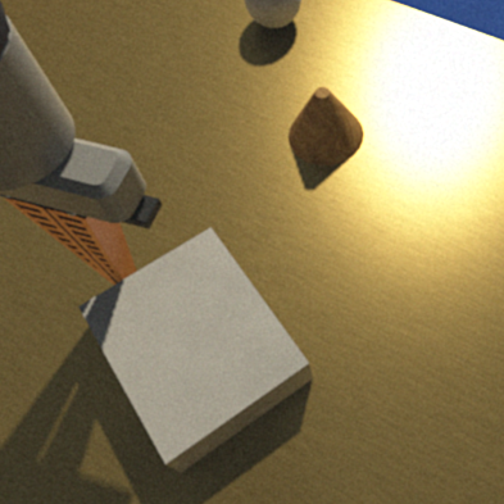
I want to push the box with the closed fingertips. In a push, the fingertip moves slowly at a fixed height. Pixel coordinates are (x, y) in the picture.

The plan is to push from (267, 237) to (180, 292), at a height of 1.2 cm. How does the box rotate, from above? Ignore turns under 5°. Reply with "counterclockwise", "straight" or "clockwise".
counterclockwise
